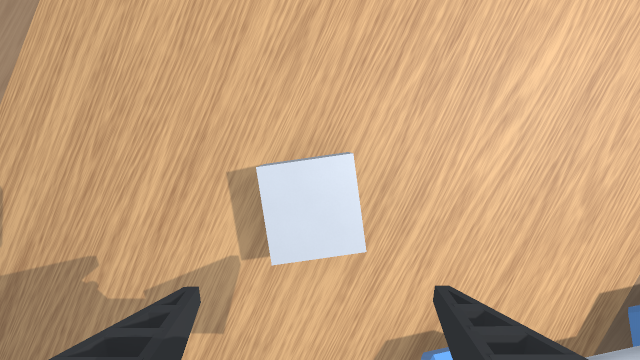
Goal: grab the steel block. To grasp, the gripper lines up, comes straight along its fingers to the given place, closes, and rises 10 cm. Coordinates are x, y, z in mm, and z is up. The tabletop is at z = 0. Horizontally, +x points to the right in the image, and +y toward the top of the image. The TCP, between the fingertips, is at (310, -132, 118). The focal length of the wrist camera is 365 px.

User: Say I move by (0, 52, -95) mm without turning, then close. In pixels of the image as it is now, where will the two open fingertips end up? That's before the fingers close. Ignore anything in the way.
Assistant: (251, 133) and (382, 133)

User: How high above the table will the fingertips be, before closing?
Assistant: 23 mm

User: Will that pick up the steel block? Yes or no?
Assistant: No

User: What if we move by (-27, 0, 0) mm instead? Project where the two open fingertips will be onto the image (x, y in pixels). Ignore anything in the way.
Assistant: (111, 294) and (346, 293)

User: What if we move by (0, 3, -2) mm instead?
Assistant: (201, 281) and (432, 280)

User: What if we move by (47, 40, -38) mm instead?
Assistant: (342, 160) and (521, 160)

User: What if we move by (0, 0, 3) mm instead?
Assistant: (195, 298) and (434, 296)

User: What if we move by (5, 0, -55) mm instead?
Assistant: (247, 245) and (405, 244)

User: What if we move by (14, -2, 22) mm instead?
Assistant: (226, 336) and (515, 335)

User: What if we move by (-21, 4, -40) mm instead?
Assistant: (181, 246) and (354, 245)

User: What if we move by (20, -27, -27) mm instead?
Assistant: (275, 331) and (461, 330)
